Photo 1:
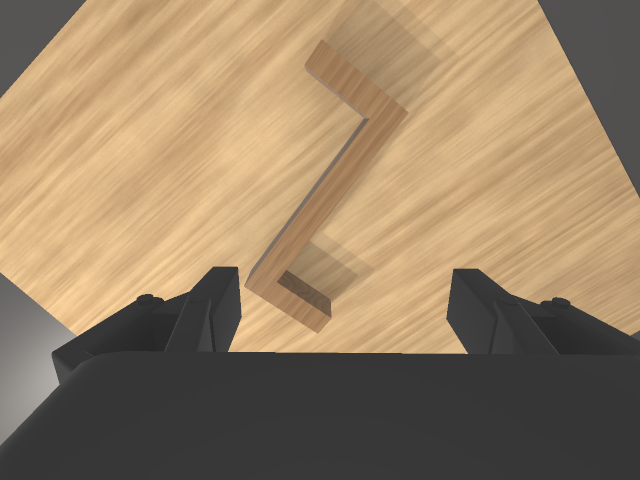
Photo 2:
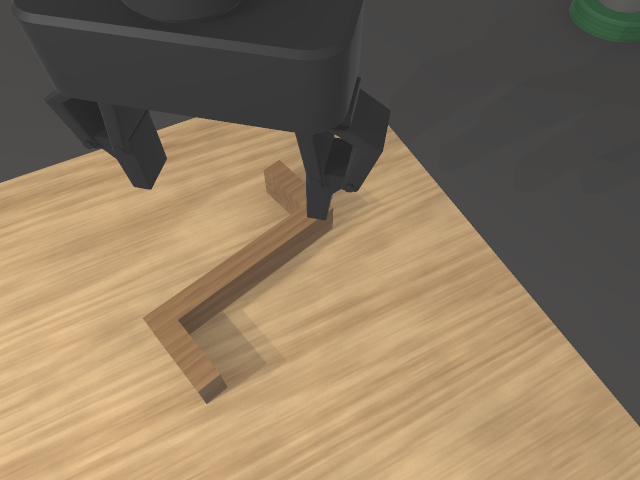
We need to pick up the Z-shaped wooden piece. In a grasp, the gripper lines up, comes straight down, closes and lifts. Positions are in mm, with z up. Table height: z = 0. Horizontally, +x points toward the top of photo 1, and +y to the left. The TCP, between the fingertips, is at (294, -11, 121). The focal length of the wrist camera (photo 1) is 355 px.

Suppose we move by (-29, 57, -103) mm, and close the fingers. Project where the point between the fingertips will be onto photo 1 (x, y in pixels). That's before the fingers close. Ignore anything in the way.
(250, 261)

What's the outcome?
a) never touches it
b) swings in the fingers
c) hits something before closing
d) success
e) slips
d

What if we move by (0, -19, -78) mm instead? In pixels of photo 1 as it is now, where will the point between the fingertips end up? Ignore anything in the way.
(367, 231)

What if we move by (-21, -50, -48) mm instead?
(431, 287)
